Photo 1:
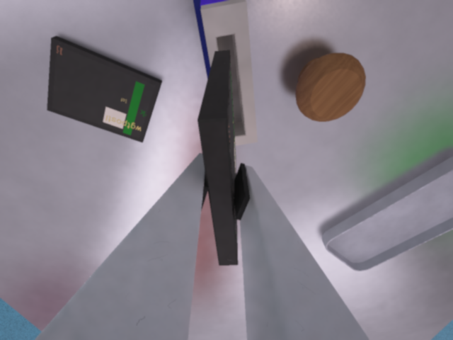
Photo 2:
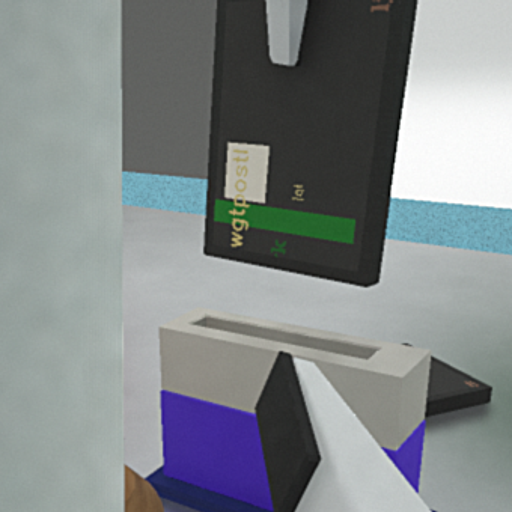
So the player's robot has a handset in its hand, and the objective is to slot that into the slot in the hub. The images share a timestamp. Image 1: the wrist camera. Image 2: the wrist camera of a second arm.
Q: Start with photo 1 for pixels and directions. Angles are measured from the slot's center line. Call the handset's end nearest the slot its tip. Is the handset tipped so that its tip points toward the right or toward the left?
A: Its tip points toward the right.
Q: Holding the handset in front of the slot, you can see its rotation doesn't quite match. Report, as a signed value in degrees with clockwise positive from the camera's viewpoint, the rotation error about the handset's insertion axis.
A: +4 degrees
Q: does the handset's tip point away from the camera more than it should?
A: yes
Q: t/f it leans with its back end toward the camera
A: true
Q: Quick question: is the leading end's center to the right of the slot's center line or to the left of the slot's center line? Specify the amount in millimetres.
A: 6.5 mm left
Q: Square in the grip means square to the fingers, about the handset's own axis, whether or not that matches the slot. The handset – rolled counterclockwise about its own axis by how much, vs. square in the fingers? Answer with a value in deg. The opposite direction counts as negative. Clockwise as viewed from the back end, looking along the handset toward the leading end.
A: 21
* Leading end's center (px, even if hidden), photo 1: [226, 108]
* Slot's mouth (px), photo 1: [232, 92]
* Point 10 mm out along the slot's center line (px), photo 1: [233, 97]
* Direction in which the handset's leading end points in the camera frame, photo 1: [0.03, -0.60, 0.80]
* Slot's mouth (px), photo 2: [279, 334]
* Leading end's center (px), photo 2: [285, 268]
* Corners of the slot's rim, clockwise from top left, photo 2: [189, 323], [206, 314], [379, 347], [366, 358]
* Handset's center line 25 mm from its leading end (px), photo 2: [291, 201]
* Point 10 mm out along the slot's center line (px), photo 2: [280, 309]
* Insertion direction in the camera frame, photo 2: [0.04, 0.92, 0.40]
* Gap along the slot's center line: 24.1 mm
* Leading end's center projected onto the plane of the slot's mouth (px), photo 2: [284, 329]
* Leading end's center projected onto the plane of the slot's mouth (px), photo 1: [224, 95]
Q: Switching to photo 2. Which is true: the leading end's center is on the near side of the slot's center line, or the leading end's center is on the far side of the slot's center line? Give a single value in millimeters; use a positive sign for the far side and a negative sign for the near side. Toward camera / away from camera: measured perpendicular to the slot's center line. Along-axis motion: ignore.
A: 6.3
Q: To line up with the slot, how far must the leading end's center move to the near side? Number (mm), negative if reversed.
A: 6.3
